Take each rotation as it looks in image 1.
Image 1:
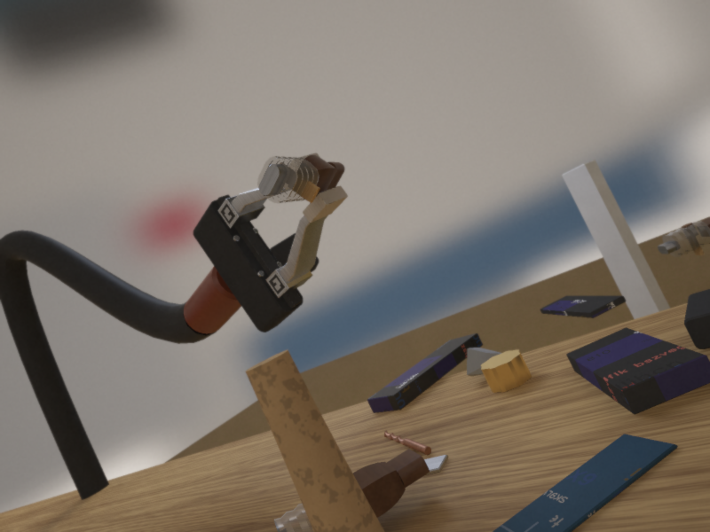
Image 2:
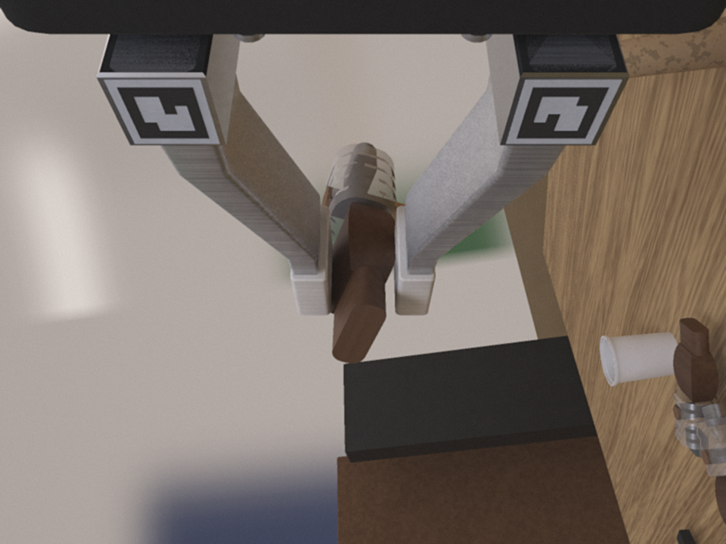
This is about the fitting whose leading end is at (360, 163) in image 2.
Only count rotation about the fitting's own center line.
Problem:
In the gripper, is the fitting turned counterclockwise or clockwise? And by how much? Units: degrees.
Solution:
19 degrees counterclockwise

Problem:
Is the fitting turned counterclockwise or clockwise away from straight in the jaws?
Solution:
counterclockwise
